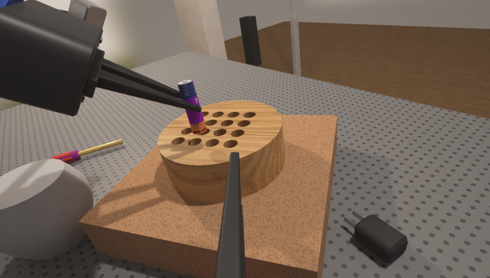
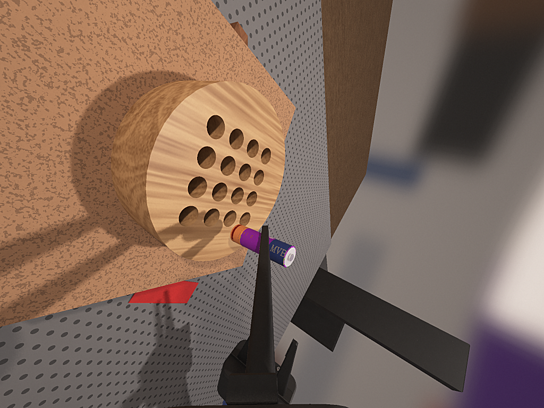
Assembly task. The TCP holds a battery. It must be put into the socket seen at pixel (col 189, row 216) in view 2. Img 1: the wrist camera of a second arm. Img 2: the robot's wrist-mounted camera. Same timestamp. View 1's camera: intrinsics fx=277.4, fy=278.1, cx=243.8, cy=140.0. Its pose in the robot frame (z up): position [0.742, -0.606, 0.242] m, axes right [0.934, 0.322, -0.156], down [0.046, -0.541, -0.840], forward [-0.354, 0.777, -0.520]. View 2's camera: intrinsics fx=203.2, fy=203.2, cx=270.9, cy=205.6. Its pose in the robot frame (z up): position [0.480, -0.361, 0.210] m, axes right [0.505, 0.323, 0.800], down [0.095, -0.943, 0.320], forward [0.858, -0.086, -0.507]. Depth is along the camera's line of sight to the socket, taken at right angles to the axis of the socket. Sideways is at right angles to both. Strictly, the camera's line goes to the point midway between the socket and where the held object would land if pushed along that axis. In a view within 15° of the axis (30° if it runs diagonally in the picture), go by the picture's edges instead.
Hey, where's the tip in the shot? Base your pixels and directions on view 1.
[199, 131]
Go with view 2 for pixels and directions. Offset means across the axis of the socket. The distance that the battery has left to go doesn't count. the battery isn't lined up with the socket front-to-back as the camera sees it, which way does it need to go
forward, toward the camera
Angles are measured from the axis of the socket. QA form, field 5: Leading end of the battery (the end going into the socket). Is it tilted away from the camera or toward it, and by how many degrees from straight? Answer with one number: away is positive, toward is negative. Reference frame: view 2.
6.1°
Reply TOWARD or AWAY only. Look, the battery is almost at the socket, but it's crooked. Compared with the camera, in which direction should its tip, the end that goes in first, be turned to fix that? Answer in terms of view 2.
TOWARD
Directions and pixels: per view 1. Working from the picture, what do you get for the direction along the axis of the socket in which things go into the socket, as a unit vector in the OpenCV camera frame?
[0.16, 0.84, 0.52]
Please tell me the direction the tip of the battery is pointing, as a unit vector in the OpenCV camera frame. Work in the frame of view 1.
[0.20, 0.88, 0.42]
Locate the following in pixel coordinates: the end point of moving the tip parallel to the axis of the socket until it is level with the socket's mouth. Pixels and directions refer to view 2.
[222, 224]
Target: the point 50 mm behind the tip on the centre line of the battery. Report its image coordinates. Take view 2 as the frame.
[290, 256]
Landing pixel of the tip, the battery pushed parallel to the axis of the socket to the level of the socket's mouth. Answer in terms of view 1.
[203, 145]
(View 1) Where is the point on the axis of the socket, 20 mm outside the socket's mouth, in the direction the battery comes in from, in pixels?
[172, 124]
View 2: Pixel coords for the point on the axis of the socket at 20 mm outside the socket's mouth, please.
[208, 227]
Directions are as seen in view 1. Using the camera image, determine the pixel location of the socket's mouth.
[178, 140]
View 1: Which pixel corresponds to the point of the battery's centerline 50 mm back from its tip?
[184, 82]
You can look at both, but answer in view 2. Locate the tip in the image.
[236, 232]
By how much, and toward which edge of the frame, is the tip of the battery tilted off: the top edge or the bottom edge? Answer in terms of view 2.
2.8° toward the bottom edge
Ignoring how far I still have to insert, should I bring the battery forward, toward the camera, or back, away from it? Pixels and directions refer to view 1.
I should bring it back.
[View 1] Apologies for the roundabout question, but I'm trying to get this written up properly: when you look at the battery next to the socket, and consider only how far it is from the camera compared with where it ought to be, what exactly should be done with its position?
Move it farther from the camera
